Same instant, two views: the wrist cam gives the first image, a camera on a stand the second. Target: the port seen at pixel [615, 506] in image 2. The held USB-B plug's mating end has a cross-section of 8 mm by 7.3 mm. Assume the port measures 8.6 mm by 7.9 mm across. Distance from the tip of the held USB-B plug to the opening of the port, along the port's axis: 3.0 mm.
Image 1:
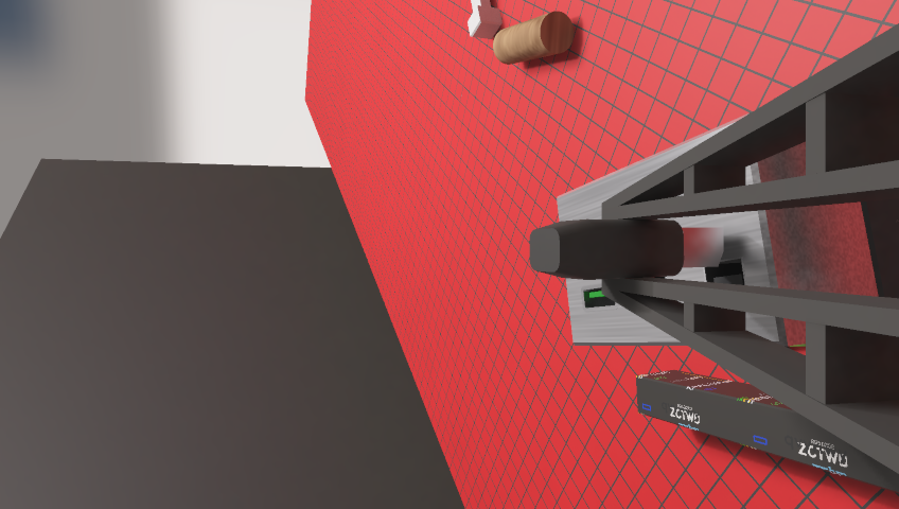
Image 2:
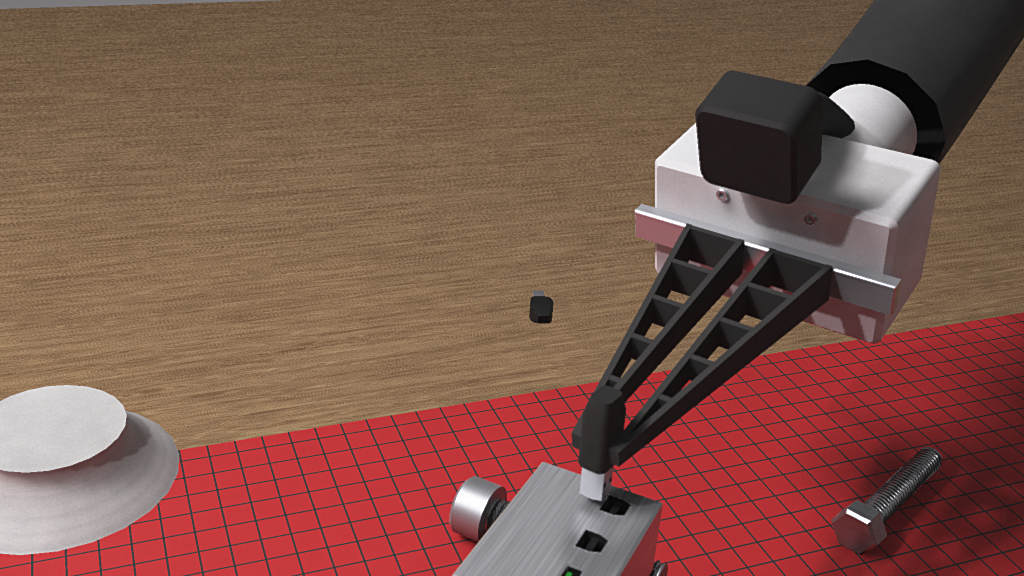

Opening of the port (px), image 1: [724, 281]
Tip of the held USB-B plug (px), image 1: [706, 247]
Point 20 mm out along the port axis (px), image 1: [643, 287]
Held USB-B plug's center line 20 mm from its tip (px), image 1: [623, 248]
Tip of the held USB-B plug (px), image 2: [596, 492]
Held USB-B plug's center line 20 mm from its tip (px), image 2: [601, 440]
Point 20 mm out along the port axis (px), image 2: [622, 454]
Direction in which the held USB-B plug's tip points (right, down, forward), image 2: [-0.05, 0.88, 0.47]
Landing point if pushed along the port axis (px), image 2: [595, 499]
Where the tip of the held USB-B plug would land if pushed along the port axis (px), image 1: [718, 246]

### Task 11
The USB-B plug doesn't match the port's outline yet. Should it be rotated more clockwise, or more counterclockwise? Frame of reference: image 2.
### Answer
It should be rotated more counterclockwise.

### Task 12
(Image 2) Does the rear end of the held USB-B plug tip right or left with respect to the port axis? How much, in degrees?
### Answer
1° left

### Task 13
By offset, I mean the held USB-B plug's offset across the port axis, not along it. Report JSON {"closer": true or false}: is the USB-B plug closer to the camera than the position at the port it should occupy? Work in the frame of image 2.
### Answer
{"closer": false}

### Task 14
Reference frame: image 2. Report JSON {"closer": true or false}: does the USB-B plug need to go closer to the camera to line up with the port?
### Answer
{"closer": true}

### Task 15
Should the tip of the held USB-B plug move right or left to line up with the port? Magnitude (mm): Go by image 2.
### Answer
6.7 mm right

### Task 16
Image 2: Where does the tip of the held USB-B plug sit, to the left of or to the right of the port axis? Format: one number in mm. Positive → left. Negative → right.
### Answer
6.7

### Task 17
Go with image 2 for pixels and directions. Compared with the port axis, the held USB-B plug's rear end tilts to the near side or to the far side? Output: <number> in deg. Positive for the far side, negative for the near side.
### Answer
0
